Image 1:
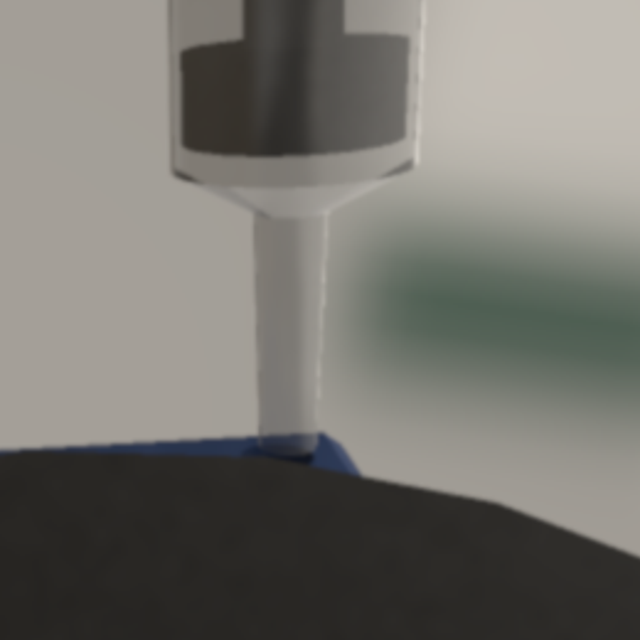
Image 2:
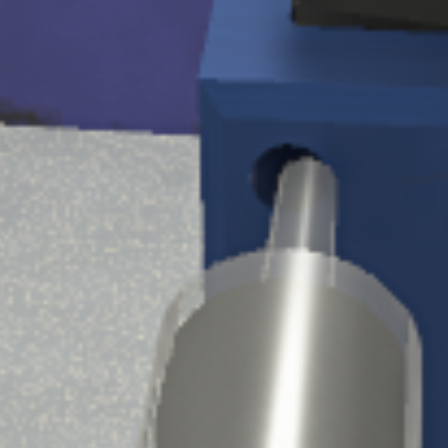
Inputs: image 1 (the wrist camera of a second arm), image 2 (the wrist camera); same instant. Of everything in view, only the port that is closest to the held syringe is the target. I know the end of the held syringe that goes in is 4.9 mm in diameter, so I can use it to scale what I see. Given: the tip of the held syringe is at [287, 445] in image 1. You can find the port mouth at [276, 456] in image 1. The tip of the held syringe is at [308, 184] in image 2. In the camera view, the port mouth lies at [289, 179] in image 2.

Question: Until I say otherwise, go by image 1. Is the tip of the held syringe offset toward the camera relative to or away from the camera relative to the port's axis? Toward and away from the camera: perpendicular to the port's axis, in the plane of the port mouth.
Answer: toward
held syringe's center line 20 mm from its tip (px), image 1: [290, 162]
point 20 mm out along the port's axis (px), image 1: [279, 180]
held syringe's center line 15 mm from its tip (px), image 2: [293, 316]
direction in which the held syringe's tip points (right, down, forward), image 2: [0.08, -0.71, 0.70]
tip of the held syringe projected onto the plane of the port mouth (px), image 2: [309, 174]
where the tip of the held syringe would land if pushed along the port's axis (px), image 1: [287, 463]
